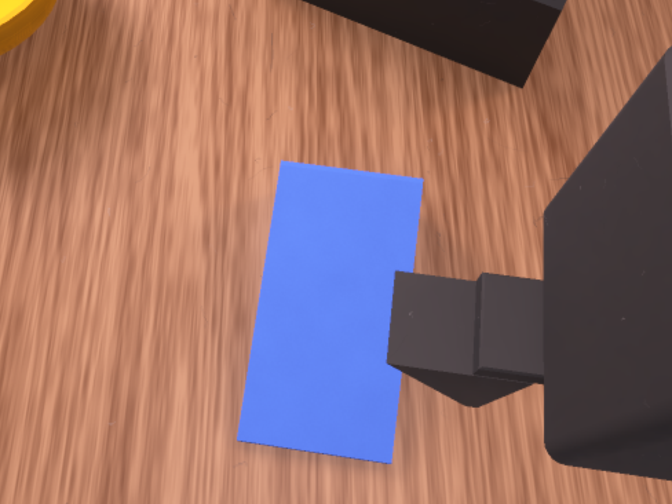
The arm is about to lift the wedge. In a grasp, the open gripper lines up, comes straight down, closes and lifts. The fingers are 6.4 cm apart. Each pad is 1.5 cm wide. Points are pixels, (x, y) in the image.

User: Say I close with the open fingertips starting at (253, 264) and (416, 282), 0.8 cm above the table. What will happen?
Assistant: It's held firmly, and lifts cleanly.
